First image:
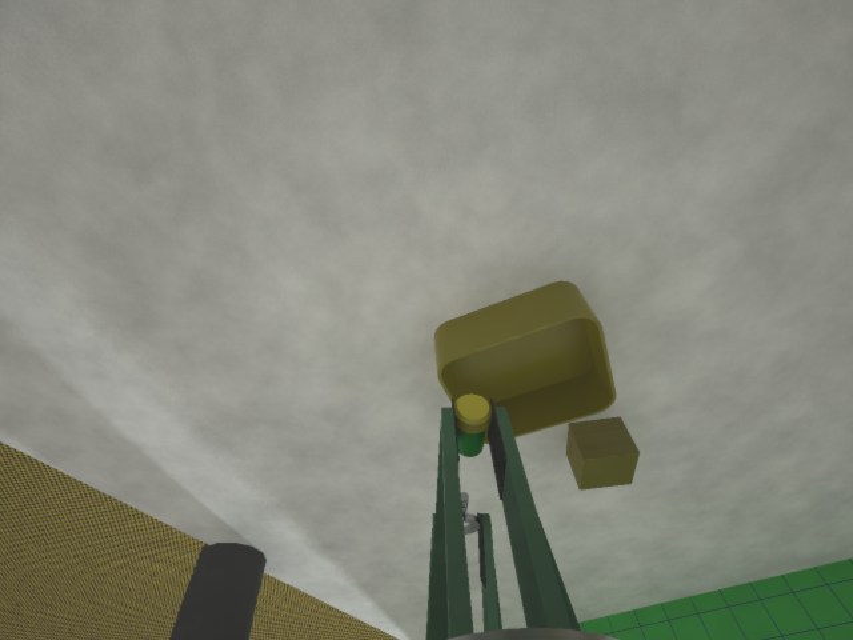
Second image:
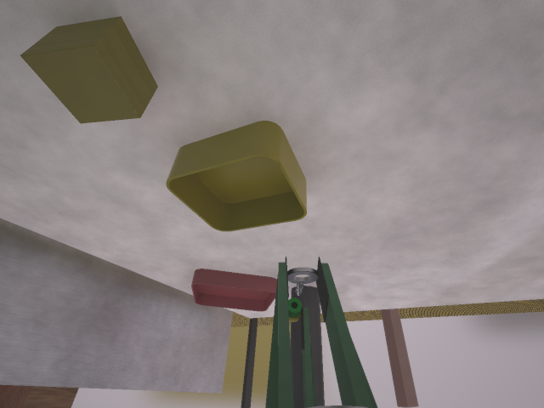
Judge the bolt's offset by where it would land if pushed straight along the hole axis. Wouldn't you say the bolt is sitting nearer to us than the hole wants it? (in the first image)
Yes

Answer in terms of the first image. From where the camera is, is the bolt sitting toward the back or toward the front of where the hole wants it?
front

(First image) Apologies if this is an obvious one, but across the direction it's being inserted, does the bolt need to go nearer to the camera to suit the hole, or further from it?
further
